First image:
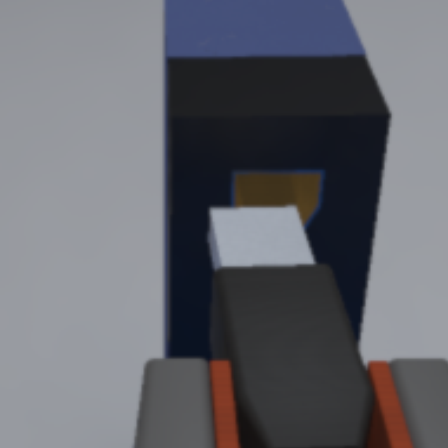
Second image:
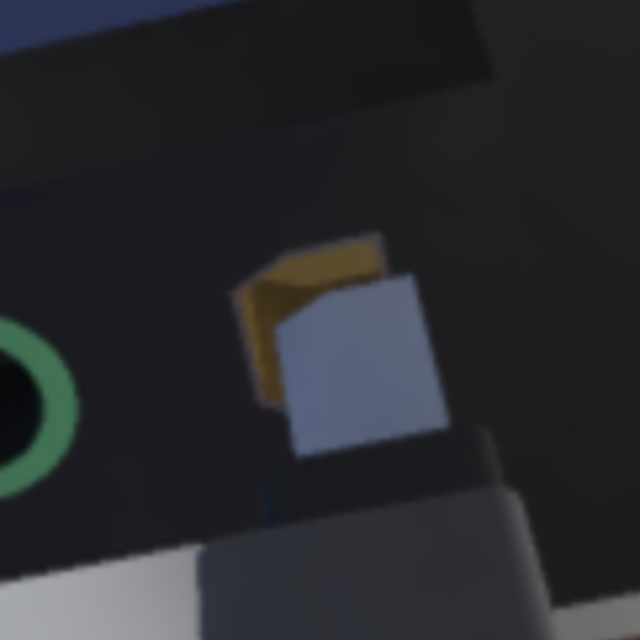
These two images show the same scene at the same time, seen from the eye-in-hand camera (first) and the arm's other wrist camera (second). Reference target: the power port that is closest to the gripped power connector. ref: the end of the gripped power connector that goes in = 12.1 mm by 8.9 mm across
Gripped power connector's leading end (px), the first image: (251,233)
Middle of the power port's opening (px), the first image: (276,200)
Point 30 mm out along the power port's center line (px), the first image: (300,321)
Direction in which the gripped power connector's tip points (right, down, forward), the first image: [-0.05, -0.56, 0.83]
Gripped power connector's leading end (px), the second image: (355,364)
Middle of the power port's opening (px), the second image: (320,333)
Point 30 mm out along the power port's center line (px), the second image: (366,606)
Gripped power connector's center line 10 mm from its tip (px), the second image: (375,461)
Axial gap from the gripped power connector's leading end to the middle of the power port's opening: 0.012 m
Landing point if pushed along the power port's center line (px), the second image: (337,266)
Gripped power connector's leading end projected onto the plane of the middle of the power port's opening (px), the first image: (244,189)
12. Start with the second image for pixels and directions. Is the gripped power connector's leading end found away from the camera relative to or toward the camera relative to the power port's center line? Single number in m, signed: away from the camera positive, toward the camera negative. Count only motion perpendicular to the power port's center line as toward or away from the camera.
-0.005
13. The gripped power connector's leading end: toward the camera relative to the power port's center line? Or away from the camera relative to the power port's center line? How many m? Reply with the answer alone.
Toward, 0.005 m
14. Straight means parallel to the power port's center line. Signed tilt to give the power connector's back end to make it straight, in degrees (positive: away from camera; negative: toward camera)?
-3°
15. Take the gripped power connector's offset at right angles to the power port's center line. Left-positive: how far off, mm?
-2 mm
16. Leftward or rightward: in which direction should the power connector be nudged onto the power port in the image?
Leftward
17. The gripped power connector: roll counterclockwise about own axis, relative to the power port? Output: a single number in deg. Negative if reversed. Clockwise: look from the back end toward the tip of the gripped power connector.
-1
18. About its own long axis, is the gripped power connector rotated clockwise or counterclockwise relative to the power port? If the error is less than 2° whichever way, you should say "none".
none
